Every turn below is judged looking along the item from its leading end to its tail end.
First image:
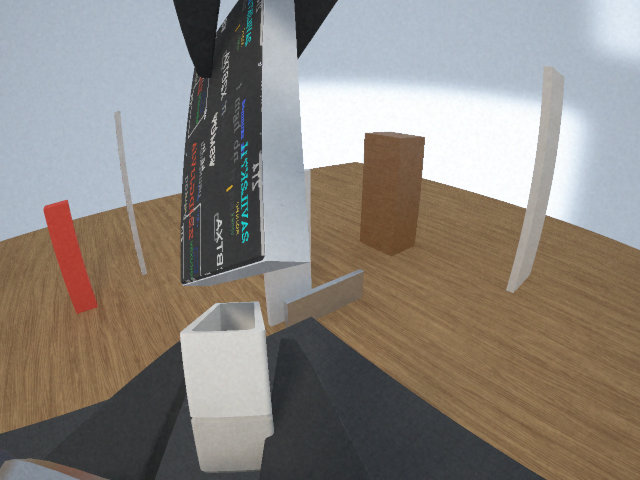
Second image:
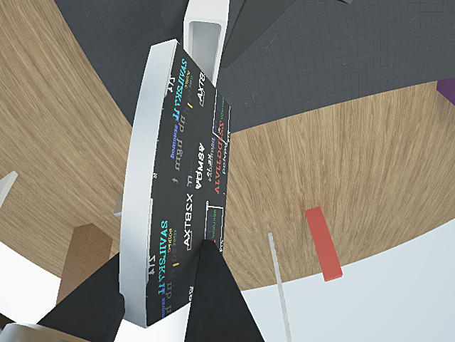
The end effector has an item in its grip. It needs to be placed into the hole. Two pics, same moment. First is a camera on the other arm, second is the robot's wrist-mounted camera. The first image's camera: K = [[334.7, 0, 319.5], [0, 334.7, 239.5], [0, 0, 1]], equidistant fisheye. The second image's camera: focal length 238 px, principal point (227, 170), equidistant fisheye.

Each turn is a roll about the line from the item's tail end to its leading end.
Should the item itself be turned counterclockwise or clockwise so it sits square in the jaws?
Counterclockwise
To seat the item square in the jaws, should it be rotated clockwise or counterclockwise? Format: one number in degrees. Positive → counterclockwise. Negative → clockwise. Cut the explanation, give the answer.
20
